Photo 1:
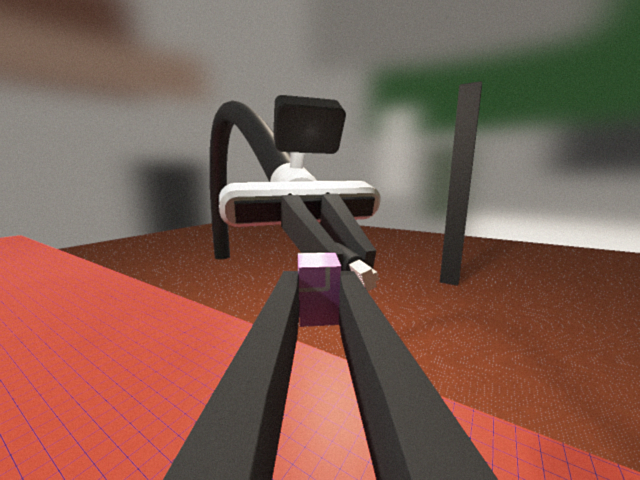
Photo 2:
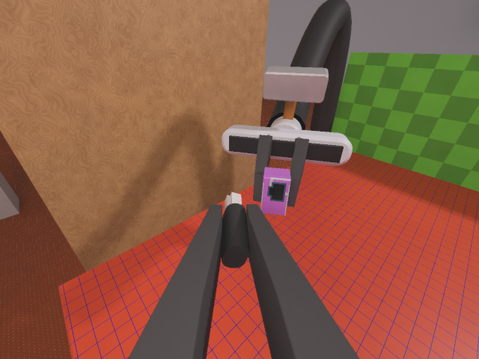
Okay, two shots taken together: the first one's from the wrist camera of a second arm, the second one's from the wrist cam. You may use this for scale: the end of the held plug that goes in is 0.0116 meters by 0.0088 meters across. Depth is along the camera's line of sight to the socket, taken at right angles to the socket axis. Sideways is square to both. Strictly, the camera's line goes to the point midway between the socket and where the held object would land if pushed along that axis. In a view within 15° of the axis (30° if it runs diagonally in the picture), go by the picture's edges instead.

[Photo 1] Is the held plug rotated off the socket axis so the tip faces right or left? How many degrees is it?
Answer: Right, 13 degrees
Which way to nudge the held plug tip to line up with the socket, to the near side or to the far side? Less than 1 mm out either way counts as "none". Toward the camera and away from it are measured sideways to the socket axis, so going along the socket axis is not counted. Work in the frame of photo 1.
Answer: Near side
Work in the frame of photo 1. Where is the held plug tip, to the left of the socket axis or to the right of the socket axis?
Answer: Right
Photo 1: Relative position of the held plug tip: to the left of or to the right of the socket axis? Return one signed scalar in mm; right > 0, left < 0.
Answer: +25
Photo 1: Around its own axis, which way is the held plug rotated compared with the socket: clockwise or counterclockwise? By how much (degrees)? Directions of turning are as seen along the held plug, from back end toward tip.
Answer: Clockwise, 19 degrees
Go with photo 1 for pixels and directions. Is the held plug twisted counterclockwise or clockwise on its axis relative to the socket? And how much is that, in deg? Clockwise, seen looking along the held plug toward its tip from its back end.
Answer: Clockwise, 19 degrees
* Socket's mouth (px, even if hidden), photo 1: (313, 271)
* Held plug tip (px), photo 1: (369, 280)
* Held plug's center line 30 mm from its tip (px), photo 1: (346, 262)
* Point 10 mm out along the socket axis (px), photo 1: (311, 264)
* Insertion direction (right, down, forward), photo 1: [0.10, 0.30, -0.95]
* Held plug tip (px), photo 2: (233, 199)
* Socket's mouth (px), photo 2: (278, 192)
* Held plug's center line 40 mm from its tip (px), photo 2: (235, 244)
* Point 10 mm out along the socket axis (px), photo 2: (277, 200)
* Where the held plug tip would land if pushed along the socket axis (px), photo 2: (234, 196)
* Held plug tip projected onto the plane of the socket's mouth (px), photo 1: (371, 283)
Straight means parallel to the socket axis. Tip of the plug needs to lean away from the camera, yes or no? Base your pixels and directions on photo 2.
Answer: Yes
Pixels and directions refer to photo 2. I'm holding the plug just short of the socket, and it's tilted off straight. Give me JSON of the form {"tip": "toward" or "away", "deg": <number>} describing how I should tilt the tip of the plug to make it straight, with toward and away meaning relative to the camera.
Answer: {"tip": "away", "deg": 2}
